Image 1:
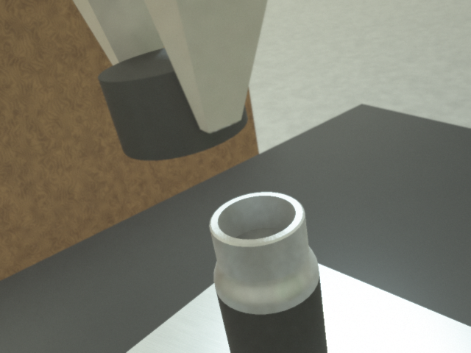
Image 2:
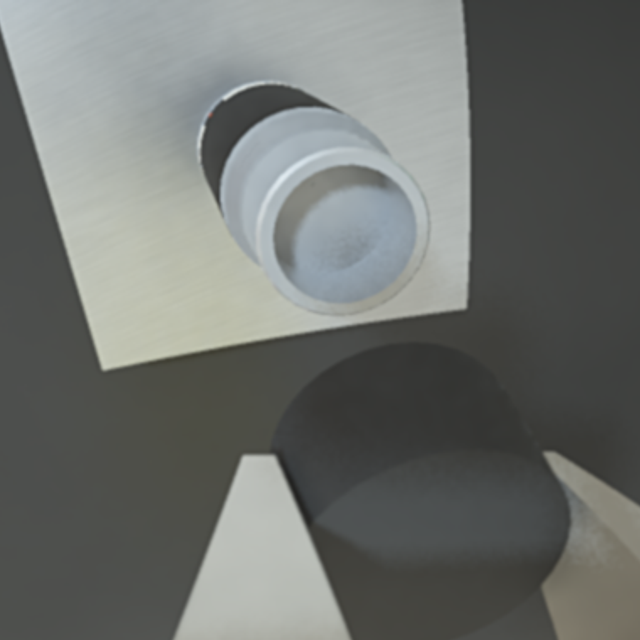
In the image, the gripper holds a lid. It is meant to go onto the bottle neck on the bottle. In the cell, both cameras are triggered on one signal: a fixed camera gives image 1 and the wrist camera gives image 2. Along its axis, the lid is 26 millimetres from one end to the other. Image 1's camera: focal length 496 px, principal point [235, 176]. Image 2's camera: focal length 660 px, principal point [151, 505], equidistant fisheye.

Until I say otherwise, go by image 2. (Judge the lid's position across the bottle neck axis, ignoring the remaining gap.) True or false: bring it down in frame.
False

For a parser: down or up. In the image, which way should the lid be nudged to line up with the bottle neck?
up

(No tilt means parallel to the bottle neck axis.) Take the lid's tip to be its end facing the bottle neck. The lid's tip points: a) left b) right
b

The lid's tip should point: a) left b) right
a

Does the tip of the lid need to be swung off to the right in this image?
No.

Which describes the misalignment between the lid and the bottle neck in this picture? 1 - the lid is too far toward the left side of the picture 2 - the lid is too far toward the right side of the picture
1
